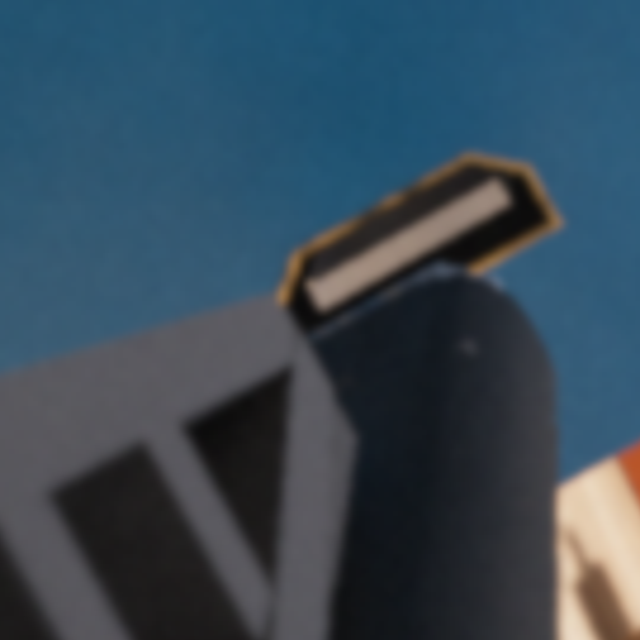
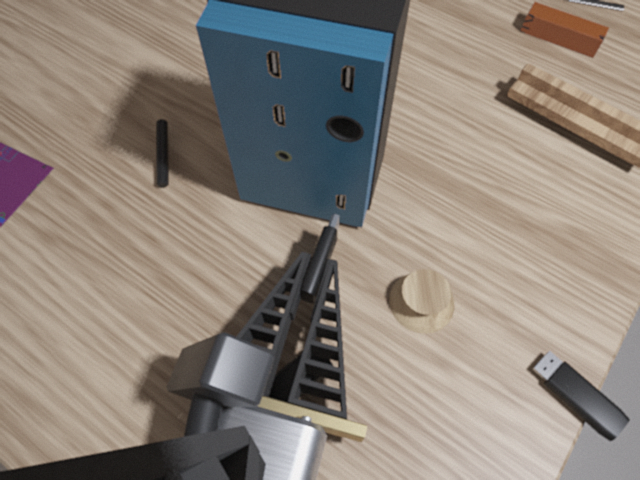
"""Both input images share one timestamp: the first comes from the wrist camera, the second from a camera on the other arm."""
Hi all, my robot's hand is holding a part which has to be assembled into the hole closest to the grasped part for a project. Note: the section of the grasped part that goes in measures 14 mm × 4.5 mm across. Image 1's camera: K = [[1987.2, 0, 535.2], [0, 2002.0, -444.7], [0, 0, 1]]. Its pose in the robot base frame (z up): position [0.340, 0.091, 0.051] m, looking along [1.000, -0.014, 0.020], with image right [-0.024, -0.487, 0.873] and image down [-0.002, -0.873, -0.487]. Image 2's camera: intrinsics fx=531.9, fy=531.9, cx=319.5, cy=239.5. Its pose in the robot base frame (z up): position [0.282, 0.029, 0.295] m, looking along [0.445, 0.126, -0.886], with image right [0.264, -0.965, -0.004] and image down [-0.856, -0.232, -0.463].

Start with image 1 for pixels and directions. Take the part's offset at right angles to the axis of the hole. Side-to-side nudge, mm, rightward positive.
1 mm
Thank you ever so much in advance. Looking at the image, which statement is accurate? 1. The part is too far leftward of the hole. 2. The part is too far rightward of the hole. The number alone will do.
1
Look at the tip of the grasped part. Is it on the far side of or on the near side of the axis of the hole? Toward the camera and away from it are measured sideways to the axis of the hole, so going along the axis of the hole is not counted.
Far side
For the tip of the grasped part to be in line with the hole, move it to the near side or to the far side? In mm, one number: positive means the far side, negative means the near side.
-1
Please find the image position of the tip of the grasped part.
(367, 359)
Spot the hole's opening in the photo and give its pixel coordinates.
(408, 249)
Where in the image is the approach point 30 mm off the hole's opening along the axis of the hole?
(376, 538)
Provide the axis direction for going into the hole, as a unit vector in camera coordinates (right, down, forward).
[-0.02, 0.00, 1.00]
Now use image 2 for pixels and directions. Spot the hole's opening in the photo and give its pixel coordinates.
(340, 201)
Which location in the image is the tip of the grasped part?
(335, 220)
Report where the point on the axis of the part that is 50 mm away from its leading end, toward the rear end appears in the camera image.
(307, 296)
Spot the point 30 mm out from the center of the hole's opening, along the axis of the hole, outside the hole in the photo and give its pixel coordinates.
(327, 245)
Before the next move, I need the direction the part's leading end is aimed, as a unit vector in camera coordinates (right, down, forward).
[0.32, -0.84, 0.44]
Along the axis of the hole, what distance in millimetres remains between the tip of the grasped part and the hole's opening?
12 mm
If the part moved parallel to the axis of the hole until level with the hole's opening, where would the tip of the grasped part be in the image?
(340, 203)
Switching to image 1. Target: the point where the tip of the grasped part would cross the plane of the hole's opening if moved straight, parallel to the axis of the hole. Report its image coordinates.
(381, 266)
